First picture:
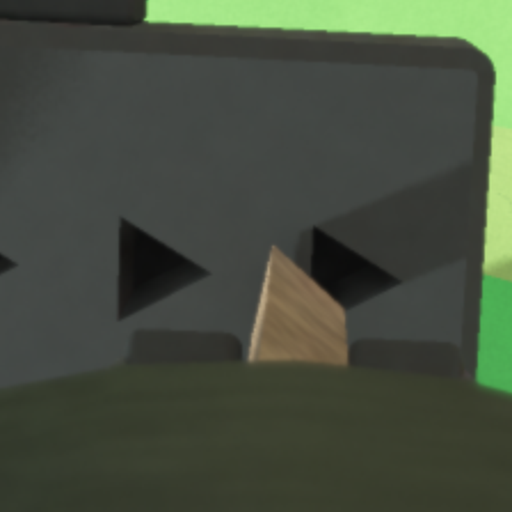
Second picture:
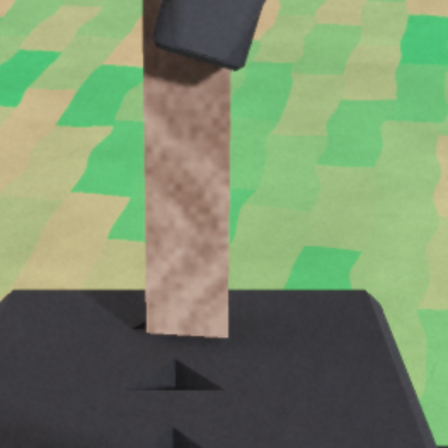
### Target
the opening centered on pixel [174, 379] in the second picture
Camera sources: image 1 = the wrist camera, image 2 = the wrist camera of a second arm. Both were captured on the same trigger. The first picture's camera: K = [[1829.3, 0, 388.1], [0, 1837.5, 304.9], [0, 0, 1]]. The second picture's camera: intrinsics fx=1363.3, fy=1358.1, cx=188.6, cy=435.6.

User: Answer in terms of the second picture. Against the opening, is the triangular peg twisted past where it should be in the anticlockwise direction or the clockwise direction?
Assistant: clockwise

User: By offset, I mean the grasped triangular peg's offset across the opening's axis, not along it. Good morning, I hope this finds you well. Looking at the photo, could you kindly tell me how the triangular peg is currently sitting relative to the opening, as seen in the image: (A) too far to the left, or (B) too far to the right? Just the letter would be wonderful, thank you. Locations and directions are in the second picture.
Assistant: B

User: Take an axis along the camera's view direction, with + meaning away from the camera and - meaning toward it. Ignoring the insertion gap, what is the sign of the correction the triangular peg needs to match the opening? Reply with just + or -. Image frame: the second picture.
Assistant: -

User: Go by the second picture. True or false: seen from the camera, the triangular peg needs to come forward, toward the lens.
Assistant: True
